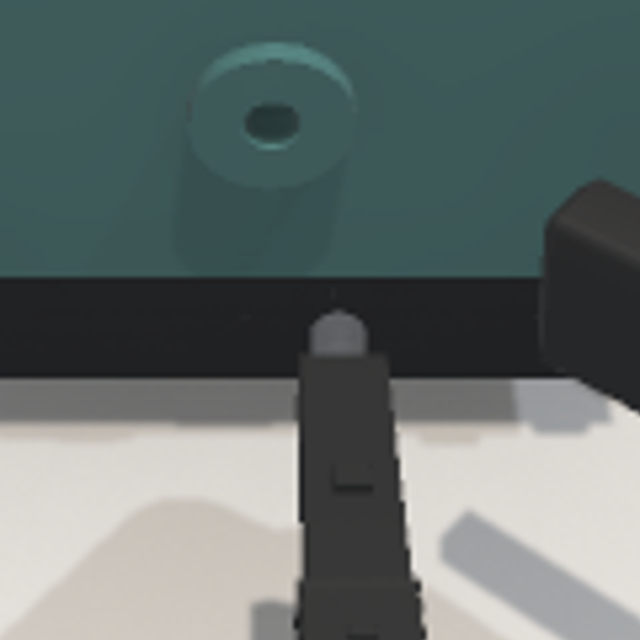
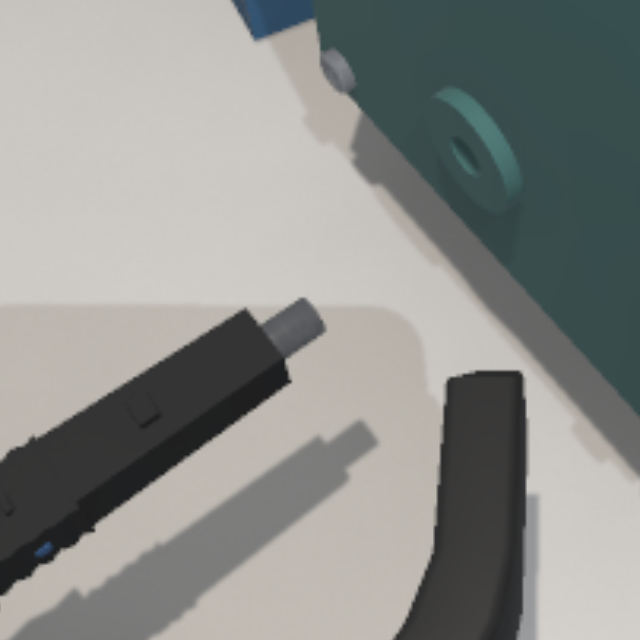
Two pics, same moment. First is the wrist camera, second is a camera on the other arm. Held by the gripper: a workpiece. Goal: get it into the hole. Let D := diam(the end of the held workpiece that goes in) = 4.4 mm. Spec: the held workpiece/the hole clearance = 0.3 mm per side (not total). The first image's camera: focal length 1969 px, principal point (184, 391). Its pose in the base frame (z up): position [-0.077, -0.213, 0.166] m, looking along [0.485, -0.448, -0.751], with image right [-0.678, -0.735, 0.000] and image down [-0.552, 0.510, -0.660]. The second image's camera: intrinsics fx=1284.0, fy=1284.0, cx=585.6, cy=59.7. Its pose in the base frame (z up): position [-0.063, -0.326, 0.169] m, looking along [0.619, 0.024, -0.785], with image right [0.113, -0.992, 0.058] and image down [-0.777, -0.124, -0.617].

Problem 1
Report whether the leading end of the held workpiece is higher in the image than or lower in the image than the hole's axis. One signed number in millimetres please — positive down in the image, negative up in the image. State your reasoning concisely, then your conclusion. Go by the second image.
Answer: Tip at (314, 314), hole at (464, 156)
Gap along the axis ≈ 23.3 mm
Pushed straight in, it lands at (491, 194)
Its miss has a component of 46.7 px down in the image
Scale that way ≈ 8.97 px/mm
Offset = 46.7 / 8.97 = 5.2 mm
Final answer: +5.2
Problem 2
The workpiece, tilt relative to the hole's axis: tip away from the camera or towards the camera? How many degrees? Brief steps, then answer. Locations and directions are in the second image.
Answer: If it were straight, the workpiece would be seen about 80° from end-on
It's seen about 80° from end-on
Its tail end leans 80 - 80 = 0°
Final answer: 0 degrees
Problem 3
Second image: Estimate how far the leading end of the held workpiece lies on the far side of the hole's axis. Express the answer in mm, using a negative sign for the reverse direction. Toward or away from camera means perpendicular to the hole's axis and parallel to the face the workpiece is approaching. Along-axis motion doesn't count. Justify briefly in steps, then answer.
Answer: The second image: tip at (314, 314), hole at (464, 156)
The first image: tip at (337, 330), hole at (272, 126)
Let g be the gap along the axis, d the offset away from the second image's camera, and s the offset downward in the second image
s ≈ 5.2 mm
In the second image it looks 21.8 mm out along the axis: 0.94 g + 0.33 d - 0.01 s = 21.8
In the first image it looks 4.7 mm across the axis (right is positive): -0.52 d + 0.86 s = 4.7
Solving: g = 23.4 mm, d = -0.4 mm
Final answer: -0.4
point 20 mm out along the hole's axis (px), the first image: (279, 285)
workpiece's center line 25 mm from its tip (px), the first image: (354, 575)
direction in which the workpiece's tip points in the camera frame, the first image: [0.00, -0.75, 0.66]
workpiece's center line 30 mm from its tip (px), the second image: (41, 498)
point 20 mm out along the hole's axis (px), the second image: (313, 255)
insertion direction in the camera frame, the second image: [0.76, -0.49, 0.44]
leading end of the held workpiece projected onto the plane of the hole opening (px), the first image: (324, 142)
